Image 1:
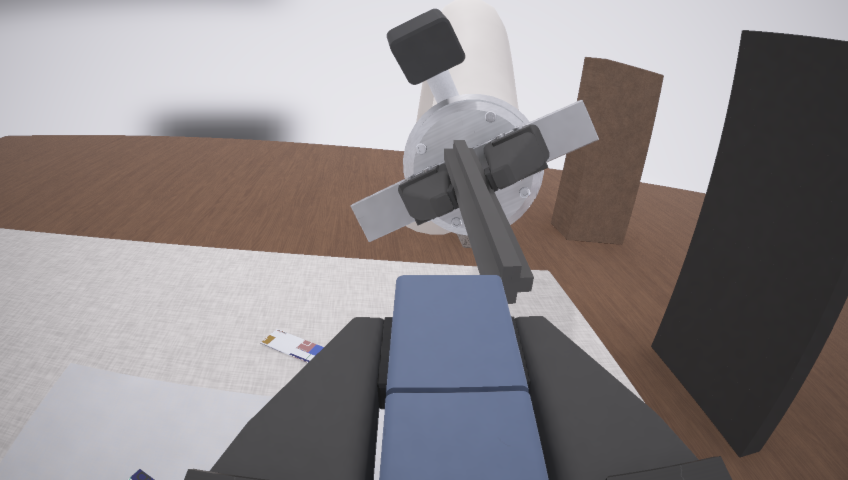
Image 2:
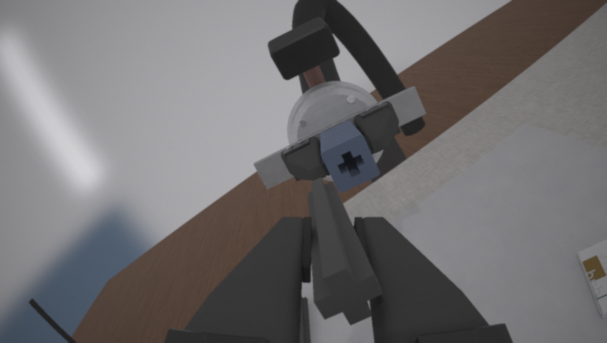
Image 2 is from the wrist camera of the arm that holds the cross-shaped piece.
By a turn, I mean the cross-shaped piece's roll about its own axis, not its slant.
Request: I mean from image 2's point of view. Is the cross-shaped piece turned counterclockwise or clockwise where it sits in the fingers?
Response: Counterclockwise
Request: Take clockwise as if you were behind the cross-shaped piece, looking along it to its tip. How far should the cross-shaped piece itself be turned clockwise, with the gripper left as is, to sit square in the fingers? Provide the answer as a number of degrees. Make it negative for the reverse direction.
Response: 27
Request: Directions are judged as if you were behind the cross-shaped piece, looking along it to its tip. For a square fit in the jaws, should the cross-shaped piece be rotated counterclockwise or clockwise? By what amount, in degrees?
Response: Clockwise, 27°
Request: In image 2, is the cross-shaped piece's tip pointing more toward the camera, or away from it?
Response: Away
